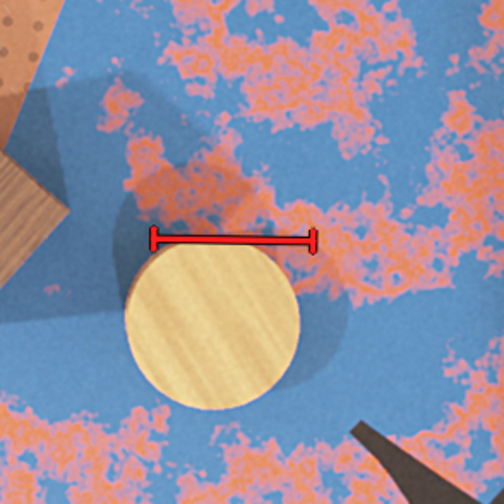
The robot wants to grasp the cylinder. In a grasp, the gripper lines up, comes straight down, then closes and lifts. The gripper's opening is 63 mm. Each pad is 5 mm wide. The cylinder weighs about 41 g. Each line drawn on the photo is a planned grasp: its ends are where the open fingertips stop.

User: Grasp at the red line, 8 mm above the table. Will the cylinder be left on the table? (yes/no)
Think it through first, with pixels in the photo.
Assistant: Open fingertips: [153, 238] and [313, 241]
Way in: clear.
The fingers overlap it by 13 mm from their tips.
They only catch its edge, so the first finger pushes it aside.
Answer: yes
